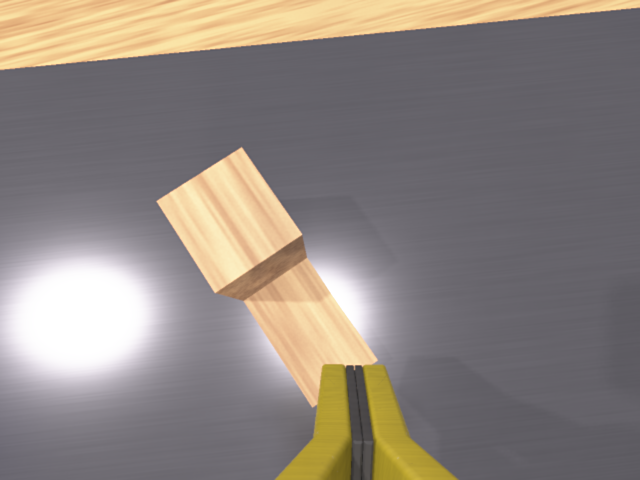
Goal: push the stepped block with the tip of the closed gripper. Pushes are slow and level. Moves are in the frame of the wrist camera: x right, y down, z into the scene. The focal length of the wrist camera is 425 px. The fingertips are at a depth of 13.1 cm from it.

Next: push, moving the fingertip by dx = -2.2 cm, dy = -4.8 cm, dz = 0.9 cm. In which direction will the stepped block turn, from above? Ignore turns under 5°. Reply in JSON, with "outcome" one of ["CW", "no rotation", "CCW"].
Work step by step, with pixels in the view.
The push goes from [353, 388] to [285, 234].
In the view, it goes mostly up.
The center of mass is at [261, 259]. Projected to the push's height, it's at [250, 247].
The push's line passes right of the center of mass.
Pushing up, right of the center of mass, turns it counterclockwise.
Answer: {"outcome": "CCW"}

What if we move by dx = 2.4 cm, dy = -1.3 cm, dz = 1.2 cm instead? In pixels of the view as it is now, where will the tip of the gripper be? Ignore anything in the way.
[419, 338]

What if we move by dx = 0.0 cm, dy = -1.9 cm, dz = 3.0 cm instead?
[347, 310]

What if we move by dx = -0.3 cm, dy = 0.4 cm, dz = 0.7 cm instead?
[343, 391]
